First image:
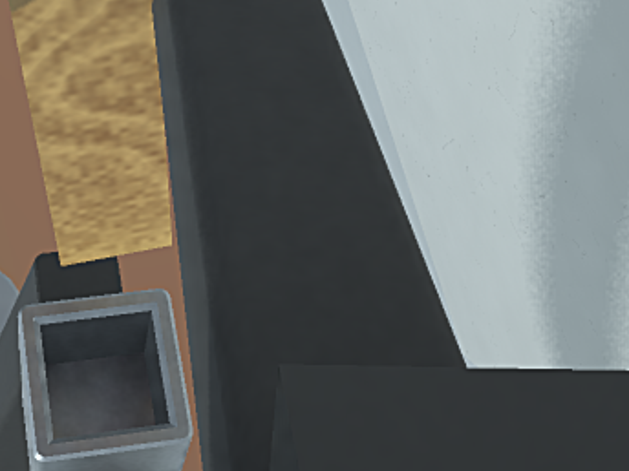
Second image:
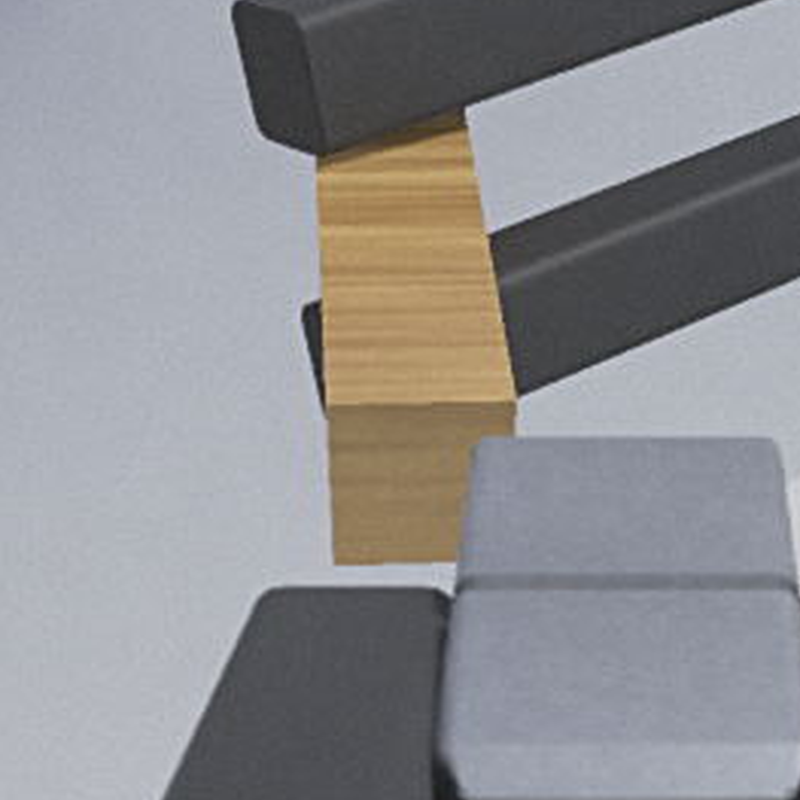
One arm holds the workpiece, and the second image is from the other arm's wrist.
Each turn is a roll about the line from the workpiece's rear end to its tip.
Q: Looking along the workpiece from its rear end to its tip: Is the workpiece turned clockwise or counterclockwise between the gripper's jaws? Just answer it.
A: counterclockwise
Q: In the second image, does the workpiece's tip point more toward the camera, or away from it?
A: toward
